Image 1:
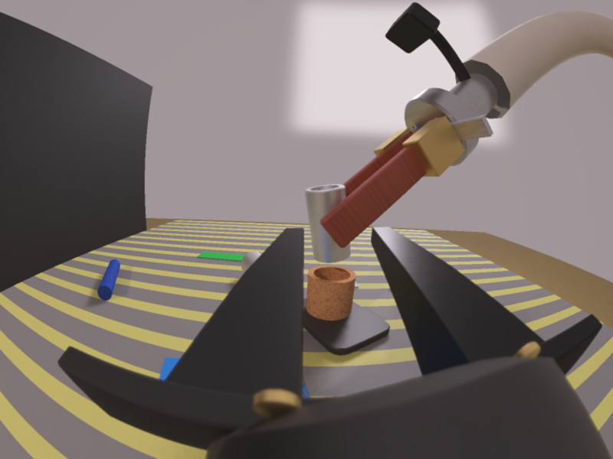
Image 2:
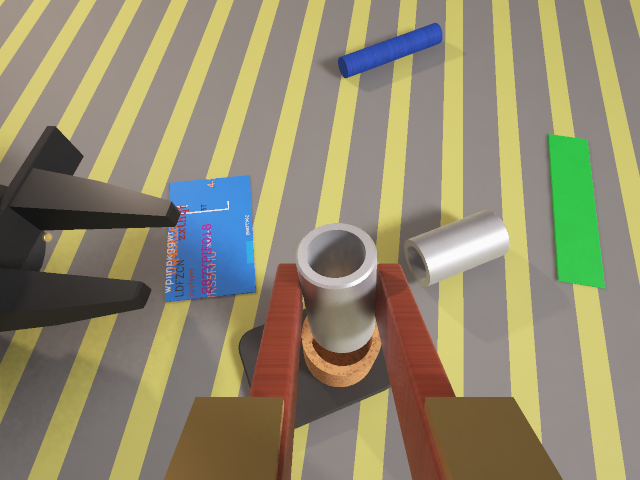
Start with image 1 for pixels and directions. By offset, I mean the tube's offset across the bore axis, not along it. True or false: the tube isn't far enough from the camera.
True
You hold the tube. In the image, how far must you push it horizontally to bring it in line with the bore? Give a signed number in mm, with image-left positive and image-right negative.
-1.1 mm
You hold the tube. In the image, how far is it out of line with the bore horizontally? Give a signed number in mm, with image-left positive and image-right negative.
+1.1 mm
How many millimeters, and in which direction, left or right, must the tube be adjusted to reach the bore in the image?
1.1 mm, right
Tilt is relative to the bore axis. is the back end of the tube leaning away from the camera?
no
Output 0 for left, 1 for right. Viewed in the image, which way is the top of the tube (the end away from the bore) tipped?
0
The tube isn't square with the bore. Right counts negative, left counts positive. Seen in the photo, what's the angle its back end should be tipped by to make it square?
-9°
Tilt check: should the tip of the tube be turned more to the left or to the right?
left
